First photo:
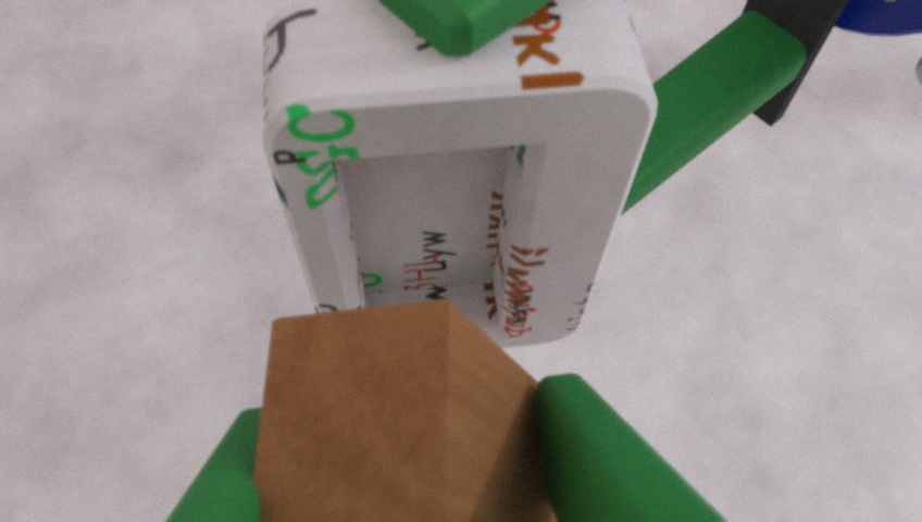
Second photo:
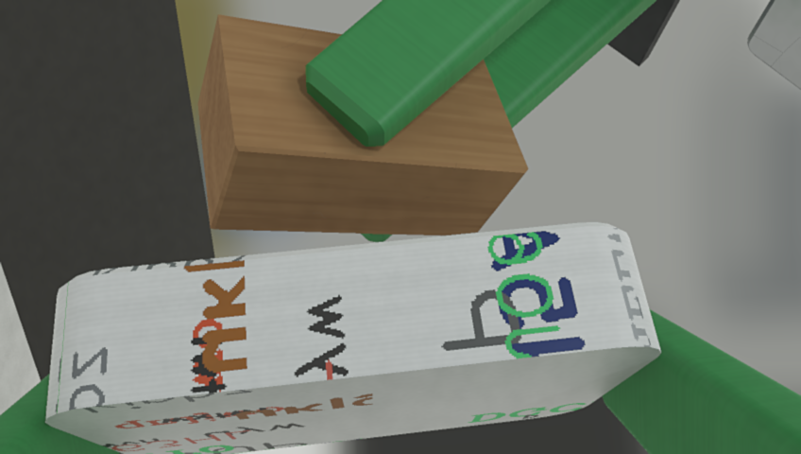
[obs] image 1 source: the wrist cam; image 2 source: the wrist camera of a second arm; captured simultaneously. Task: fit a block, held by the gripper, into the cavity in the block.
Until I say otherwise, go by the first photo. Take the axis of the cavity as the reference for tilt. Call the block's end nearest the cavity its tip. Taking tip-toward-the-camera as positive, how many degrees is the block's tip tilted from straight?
6 degrees
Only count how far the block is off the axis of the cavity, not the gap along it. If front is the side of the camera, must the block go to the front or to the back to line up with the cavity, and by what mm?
To the back, 7 mm.
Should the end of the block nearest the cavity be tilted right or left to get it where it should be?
left
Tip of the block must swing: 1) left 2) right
1
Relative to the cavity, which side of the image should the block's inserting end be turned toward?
Left
